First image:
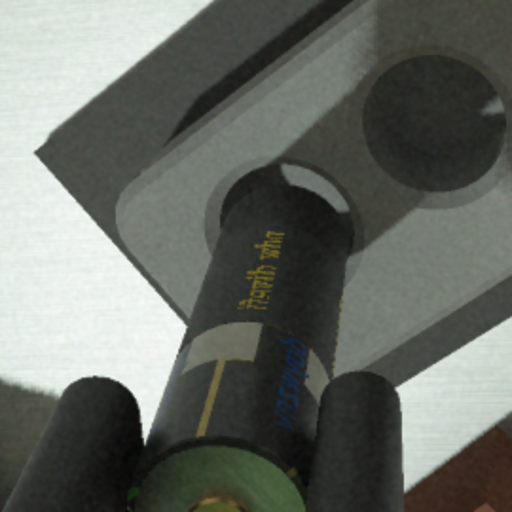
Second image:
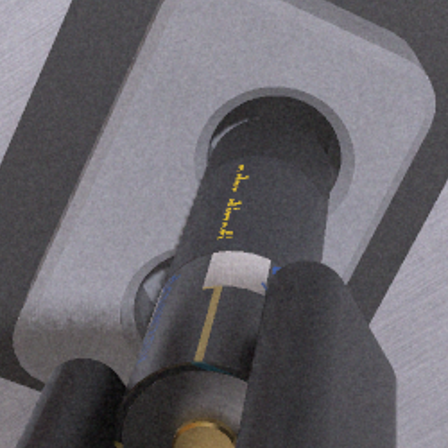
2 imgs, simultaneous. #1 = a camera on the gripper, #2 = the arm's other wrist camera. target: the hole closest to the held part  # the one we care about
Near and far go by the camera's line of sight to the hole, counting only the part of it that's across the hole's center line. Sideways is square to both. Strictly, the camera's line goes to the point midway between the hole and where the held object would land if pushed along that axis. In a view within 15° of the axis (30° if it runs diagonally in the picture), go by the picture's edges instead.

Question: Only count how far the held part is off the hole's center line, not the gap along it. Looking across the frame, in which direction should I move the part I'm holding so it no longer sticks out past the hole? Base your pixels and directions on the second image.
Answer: To the right.
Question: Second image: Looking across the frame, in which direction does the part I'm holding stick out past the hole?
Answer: To the left.
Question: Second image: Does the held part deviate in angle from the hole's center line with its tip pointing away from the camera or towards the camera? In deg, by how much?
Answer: towards, 3.3°
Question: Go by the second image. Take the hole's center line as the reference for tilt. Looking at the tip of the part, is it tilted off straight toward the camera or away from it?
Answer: Toward
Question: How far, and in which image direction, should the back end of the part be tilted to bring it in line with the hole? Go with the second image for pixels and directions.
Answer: 7.3° to the right
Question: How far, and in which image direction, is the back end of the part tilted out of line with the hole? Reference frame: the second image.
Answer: 7.3° to the left
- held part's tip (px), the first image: [285, 242]
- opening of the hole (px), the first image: [283, 233]
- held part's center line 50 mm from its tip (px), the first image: [240, 433]
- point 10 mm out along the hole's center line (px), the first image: [266, 262]
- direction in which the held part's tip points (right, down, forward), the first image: [0.01, -0.38, 0.92]
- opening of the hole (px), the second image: [274, 163]
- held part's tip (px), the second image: [269, 174]
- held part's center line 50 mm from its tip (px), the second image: [226, 359]
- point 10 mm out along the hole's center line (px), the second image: [277, 187]
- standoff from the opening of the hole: 3 mm
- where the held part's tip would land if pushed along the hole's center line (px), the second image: [269, 167]
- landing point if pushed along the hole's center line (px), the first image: [290, 233]
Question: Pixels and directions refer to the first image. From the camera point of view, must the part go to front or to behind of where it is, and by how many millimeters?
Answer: To behind, 1 mm
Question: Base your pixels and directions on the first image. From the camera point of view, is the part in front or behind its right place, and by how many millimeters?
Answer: In front, 1 mm
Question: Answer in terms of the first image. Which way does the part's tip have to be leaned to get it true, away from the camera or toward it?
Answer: Toward
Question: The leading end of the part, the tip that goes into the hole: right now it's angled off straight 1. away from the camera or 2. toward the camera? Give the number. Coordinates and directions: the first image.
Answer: 1
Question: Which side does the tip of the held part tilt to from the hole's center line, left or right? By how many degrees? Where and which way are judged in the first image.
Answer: left, 6.8°
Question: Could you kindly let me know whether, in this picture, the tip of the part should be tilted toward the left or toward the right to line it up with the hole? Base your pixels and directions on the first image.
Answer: The tip should be tilted toward the right.
